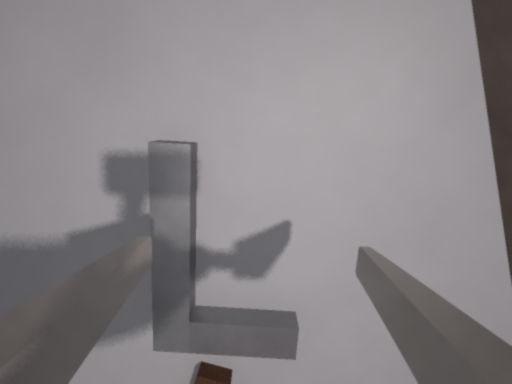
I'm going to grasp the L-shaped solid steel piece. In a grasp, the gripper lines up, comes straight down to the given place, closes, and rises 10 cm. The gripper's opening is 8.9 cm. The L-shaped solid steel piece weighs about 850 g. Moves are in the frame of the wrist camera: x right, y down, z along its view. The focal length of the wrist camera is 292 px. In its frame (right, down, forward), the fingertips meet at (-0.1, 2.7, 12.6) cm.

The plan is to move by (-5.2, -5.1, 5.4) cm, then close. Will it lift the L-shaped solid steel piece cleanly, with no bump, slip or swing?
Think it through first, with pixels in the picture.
Open fingertips: (99, 149) and (243, 156)
Their height above the table: 1.4 cm
Way in: clear.
The fingers overlap it by 0.5 cm from their tips.
Width at the pads: 2.5 cm
Once gripped, the pads press on it head-on.
Weight: about 850 g
Center of mass: (199, 279), 9.1 cm horizontally from the middle of where it's gripped
That's more twist than the pads can resist.
Answer: No.
